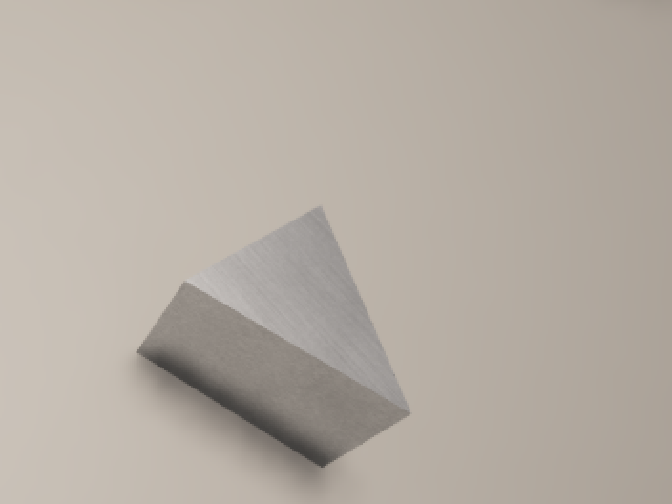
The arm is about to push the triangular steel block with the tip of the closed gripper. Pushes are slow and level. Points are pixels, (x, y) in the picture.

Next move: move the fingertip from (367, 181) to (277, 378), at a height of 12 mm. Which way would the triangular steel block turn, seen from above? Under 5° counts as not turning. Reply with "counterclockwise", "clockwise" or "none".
clockwise
